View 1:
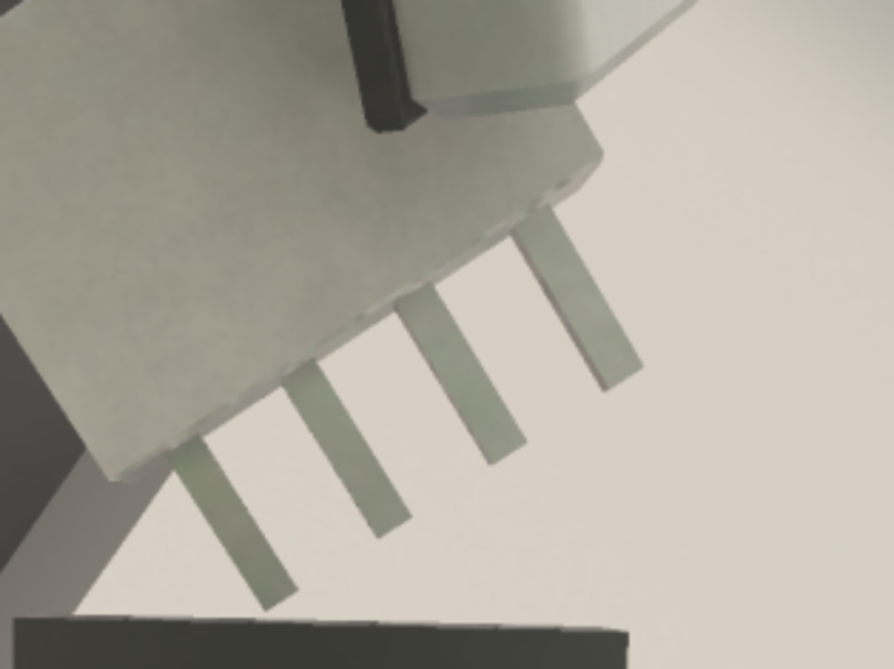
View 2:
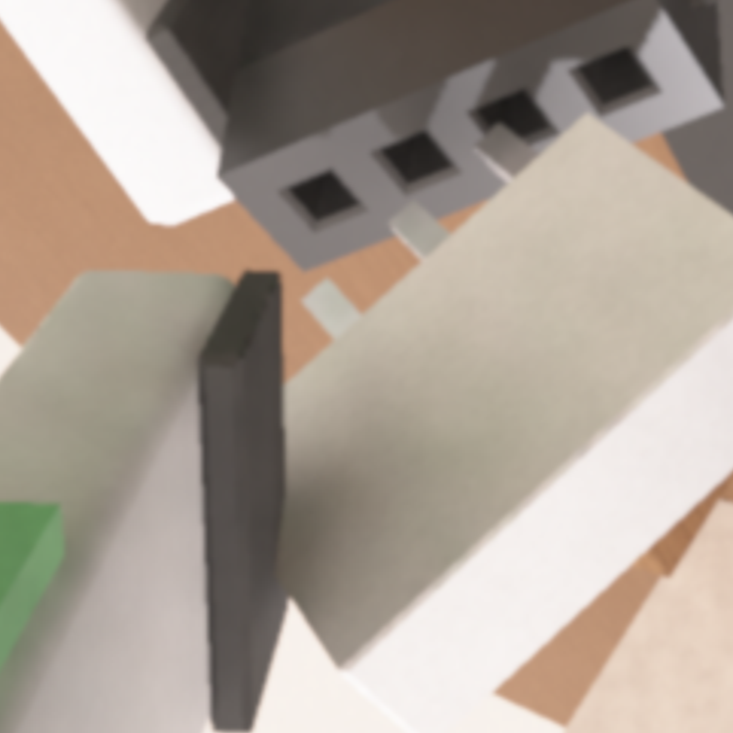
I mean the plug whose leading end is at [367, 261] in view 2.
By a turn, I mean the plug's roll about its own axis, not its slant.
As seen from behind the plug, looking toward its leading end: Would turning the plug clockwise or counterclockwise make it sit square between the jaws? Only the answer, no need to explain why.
Clockwise

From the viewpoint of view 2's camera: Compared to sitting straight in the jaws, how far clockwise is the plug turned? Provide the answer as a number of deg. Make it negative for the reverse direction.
-36

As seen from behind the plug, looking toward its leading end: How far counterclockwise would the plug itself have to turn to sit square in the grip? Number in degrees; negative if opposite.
-36
